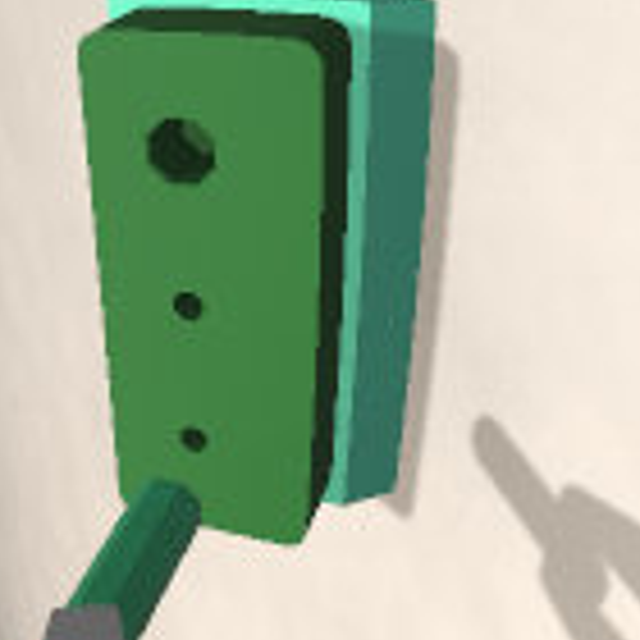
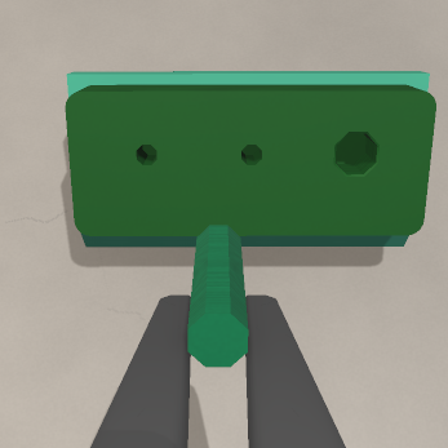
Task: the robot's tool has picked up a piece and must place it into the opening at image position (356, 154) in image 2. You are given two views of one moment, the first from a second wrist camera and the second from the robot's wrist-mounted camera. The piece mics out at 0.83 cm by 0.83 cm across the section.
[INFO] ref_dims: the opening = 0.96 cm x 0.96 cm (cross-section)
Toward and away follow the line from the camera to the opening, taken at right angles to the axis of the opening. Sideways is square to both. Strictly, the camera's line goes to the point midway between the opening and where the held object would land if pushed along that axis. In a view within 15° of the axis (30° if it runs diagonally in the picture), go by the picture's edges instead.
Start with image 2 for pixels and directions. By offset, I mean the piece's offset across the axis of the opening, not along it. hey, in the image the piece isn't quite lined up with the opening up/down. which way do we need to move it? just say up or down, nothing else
up
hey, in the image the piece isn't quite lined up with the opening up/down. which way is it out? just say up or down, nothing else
down
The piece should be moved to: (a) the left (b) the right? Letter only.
b
